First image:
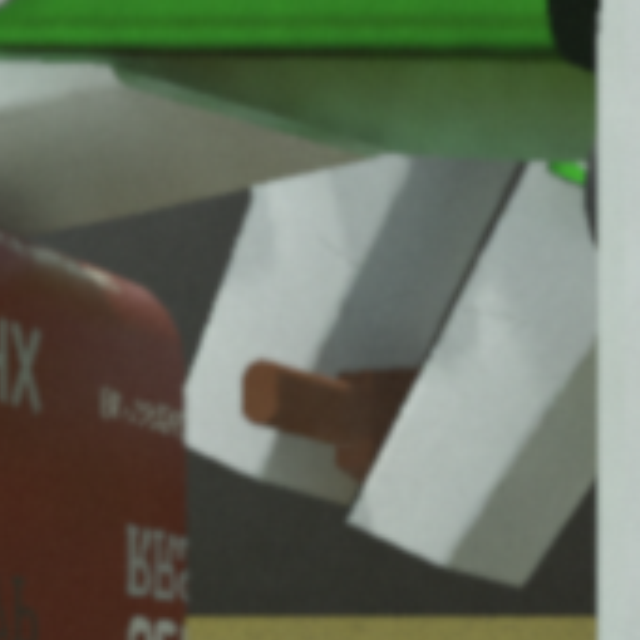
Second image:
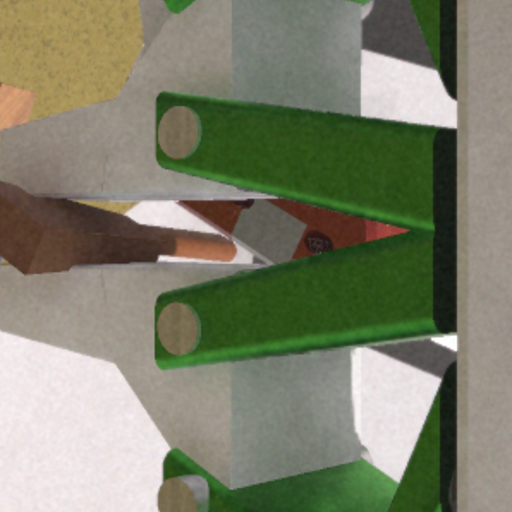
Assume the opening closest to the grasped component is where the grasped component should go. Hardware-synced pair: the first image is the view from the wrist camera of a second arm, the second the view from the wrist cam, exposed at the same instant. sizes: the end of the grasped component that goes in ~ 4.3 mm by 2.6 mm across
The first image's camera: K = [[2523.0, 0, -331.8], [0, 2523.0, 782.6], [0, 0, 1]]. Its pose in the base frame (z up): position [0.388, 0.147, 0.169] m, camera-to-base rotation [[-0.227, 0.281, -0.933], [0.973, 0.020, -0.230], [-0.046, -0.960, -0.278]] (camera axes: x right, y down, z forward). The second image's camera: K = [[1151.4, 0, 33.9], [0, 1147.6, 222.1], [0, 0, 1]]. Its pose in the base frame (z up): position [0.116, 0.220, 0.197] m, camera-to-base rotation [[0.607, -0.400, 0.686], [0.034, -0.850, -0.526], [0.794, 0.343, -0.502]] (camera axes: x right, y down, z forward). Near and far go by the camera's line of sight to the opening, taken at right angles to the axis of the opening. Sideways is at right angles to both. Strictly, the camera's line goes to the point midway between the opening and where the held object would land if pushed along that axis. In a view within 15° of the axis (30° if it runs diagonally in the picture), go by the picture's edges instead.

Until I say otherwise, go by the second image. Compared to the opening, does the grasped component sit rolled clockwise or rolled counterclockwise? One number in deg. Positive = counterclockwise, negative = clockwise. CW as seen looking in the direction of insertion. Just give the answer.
1

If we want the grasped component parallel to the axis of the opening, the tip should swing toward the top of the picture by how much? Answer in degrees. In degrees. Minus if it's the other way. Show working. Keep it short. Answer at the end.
Tip at (223, 248)
30 mm back along its center line: (46, 227)
If it were straight, that would be at (39, 243)
The difference has a component of 15.6 px toward the top of the picture
At about 9.81 px/mm, that's 15.6 / 9.81 = 1.6 mm
Its back end leans asin(1.6 / 30) = 3° that way, so its tip points toward the bottom of the picture
Final answer: 3

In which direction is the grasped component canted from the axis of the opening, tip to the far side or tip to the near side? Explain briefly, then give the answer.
Tip at (223, 248)
30 mm back along its center line: (46, 227)
If it were straight, that would be at (39, 243)
The difference has a component of 6.1 px to the near side
At about 6.71 px/mm, that's 6.1 / 6.71 = 0.9 mm
Its back end leans asin(0.9 / 30) = 2° that way, so its tip points to the far side
Final answer: Far side

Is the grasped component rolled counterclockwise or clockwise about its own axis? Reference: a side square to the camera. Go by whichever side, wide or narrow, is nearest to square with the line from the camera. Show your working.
Across its tip, its midline runs from (219, 257) to (228, 238)
Square to the camera, that would run from (222, 259) to (224, 237)
So it's rolled about 22° clockwise
Final answer: Clockwise

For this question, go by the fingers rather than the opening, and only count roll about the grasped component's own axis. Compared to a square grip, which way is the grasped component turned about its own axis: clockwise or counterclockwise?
Clockwise

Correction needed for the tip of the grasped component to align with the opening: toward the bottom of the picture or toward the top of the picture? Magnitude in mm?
0.9 mm up

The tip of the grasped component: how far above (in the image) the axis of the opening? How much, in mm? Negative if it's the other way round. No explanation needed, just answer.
-0.9

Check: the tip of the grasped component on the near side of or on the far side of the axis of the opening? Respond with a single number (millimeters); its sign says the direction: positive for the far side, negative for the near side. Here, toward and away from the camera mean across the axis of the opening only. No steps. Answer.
-5.1

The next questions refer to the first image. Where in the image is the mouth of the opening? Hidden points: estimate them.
(47, 420)

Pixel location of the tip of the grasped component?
(258, 391)

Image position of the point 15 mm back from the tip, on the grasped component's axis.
(352, 418)

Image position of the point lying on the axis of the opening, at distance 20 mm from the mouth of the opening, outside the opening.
(190, 459)

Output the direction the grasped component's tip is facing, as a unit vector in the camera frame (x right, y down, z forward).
[-0.61, 0.00, -0.79]

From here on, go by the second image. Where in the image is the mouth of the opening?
(318, 243)

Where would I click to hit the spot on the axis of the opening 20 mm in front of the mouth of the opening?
(229, 240)

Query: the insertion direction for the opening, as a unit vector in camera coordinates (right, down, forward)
[0.74, 0.03, 0.68]

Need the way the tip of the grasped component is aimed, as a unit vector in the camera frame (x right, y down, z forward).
[0.71, 0.08, 0.70]

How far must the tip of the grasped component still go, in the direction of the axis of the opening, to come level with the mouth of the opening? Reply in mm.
27.6 mm

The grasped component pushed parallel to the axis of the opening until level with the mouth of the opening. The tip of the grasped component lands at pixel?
(350, 251)

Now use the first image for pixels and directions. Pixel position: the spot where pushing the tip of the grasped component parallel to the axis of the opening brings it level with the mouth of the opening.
(71, 326)
